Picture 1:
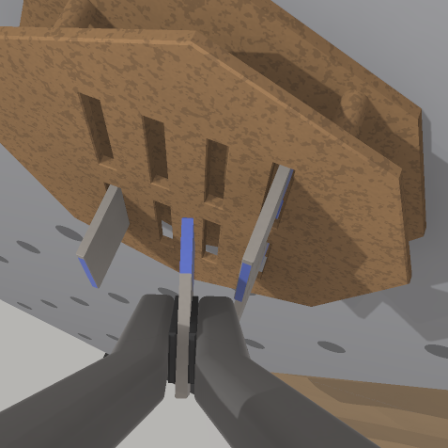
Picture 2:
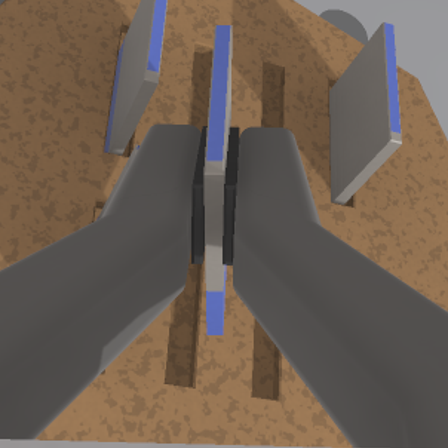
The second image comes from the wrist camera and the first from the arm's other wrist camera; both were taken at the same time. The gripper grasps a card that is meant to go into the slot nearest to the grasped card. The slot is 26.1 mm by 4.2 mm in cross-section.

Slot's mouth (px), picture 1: (215, 177)
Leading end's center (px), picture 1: (189, 233)
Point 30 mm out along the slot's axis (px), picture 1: (158, 308)
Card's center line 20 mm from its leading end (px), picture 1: (185, 334)
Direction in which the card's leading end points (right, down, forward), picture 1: [0.03, -0.99, 0.15]
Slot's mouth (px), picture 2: (186, 297)
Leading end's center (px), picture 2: (219, 259)
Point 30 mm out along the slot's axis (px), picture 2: (259, 207)
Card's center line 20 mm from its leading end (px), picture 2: (219, 163)
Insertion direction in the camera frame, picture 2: [-0.37, 0.52, 0.77]
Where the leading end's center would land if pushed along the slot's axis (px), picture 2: (189, 295)
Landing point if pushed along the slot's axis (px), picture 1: (213, 178)
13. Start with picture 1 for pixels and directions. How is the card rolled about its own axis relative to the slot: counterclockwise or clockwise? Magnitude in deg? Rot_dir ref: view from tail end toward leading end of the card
1° clockwise
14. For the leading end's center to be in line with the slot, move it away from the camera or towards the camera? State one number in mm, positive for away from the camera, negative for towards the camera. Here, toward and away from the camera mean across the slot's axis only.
-0.5
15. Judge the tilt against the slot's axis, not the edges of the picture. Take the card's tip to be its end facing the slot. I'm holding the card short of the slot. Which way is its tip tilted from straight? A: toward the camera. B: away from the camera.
A
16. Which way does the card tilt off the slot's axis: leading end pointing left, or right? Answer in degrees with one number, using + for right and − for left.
-21
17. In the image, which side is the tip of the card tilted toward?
Left
